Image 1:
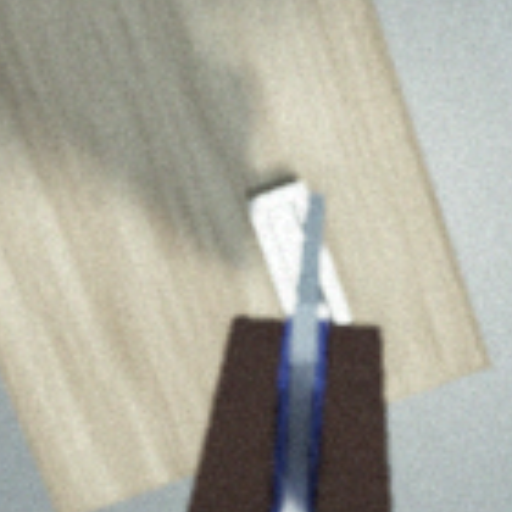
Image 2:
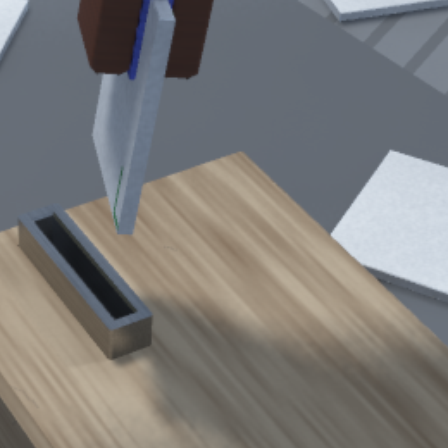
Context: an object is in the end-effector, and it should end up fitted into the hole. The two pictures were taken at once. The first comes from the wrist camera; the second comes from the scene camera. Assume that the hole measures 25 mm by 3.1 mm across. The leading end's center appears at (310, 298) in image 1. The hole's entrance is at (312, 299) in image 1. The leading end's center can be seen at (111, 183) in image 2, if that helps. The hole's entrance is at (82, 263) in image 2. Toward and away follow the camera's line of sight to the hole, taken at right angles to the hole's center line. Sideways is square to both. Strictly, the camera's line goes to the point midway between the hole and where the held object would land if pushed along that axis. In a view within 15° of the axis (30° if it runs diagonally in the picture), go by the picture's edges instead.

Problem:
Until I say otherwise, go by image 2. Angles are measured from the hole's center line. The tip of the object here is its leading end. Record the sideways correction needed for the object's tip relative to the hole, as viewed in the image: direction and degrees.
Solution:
Right, 8°
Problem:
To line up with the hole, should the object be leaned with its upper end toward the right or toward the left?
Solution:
Its upper end should be leaned toward the left.
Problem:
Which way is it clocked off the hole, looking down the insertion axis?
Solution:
Clockwise
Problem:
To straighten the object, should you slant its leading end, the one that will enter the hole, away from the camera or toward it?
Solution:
away
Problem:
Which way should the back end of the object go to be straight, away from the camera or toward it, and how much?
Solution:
Toward the camera, 5 degrees.
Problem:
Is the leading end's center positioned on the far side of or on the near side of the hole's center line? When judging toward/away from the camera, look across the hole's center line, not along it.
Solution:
near side
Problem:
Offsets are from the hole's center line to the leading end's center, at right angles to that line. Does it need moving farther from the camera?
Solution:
Yes.
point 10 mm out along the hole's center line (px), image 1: (323, 326)
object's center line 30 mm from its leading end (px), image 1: (299, 428)
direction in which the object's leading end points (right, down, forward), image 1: [0.07, -0.21, 0.97]
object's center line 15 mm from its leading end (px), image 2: (129, 89)
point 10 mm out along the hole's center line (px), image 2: (82, 210)
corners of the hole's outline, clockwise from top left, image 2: (34, 219), (52, 213), (134, 310), (115, 317)
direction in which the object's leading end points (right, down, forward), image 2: [-0.10, 0.83, 0.54]
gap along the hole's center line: 19.7 mm
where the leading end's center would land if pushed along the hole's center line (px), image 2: (109, 292)
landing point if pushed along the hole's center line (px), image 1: (290, 246)
